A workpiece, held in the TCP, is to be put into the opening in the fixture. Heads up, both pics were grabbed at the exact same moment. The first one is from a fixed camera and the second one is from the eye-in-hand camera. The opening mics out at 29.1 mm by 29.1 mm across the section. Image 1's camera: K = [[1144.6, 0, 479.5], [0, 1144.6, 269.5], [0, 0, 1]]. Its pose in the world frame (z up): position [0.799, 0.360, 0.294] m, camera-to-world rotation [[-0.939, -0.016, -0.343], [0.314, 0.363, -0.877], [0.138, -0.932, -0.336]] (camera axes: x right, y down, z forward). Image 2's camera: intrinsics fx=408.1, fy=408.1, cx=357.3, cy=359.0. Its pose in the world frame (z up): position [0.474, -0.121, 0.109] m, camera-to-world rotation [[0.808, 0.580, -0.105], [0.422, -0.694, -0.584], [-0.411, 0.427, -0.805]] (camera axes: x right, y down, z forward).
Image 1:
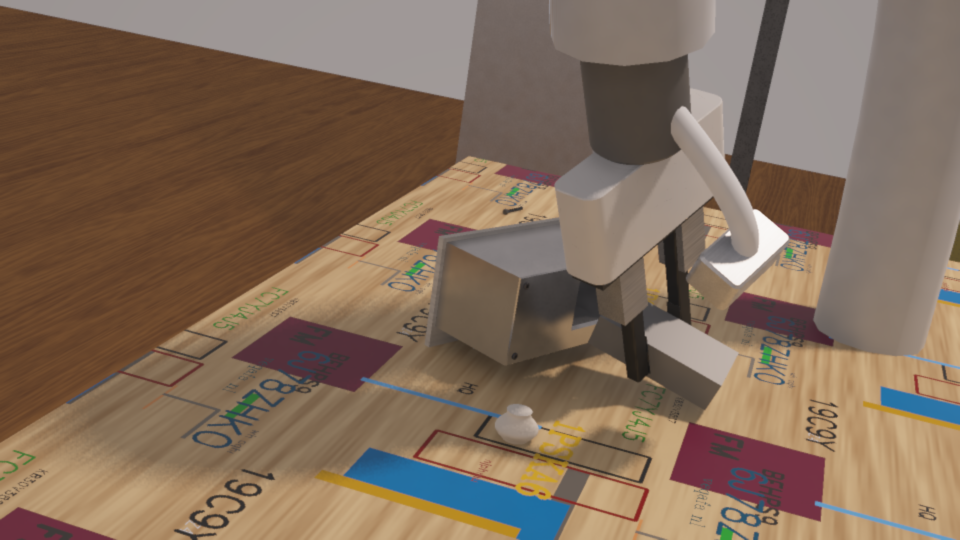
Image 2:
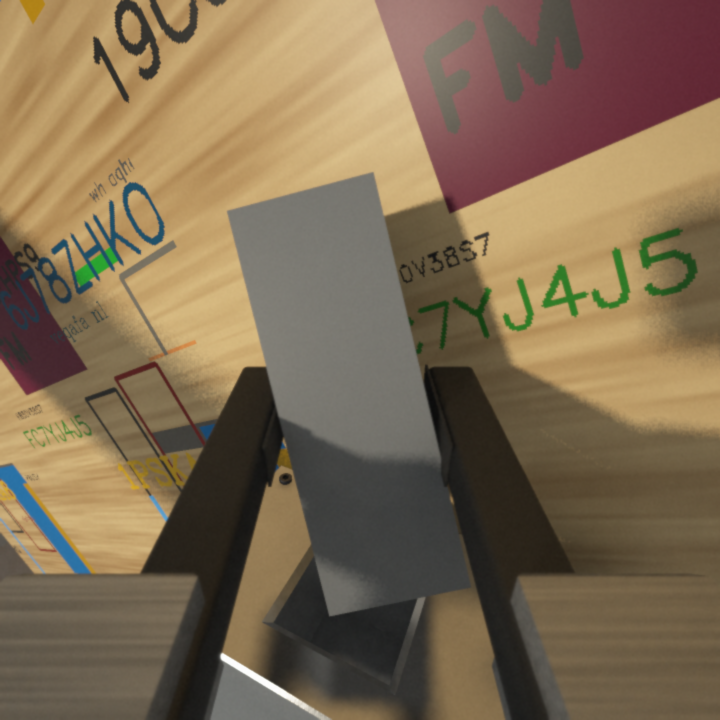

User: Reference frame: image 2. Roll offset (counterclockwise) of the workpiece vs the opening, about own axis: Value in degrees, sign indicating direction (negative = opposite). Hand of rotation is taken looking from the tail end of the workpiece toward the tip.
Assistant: 24
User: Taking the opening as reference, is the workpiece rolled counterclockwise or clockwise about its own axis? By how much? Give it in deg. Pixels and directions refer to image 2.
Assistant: counterclockwise, 24°
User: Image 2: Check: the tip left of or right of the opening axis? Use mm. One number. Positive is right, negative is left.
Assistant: 9
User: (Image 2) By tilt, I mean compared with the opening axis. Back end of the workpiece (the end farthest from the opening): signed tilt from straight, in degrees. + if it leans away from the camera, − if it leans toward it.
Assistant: 24°
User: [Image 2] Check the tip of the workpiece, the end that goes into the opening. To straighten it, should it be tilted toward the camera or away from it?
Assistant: Away from it
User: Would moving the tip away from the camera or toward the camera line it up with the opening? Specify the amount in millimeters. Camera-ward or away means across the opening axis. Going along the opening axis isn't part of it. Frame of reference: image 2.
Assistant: away, 2 mm
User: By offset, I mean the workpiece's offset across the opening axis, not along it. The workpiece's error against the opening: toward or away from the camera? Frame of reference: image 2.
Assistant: Toward
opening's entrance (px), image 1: [593, 301]
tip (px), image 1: [603, 314]
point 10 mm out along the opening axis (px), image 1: [605, 307]
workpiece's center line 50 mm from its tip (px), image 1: [678, 356]
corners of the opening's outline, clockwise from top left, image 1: [581, 282], [613, 275], [604, 319], [573, 327]
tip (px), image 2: [396, 561]
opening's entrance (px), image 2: [355, 589]
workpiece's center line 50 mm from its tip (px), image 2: [343, 344]
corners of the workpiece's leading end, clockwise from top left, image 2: [341, 543], [446, 520], [471, 587], [329, 616]
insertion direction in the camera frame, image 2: [-0.04, 0.87, 0.49]
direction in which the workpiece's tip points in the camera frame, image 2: [0.24, 0.97, 0.05]
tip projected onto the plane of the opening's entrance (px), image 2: [390, 603]
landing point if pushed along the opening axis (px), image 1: [583, 304]
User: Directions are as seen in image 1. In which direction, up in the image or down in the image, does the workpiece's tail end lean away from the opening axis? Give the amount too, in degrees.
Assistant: down, 4°
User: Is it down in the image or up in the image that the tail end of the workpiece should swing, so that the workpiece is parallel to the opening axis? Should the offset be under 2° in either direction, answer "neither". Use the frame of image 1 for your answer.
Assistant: up
